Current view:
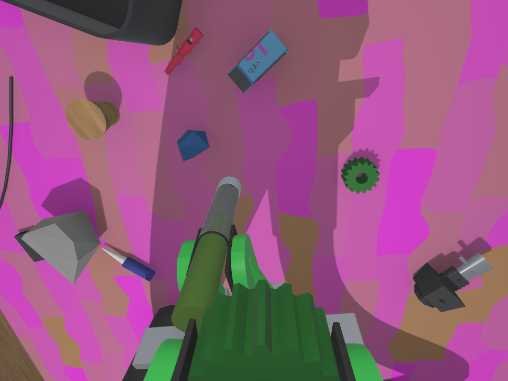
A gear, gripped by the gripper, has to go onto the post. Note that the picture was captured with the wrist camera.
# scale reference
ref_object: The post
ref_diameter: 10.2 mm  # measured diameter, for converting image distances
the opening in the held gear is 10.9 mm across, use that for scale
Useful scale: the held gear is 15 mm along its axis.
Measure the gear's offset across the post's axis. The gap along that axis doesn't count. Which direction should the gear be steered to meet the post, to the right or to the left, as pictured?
It should be steered to the left.

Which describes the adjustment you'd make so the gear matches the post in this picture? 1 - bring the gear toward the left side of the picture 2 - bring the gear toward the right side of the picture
1

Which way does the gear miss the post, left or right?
right
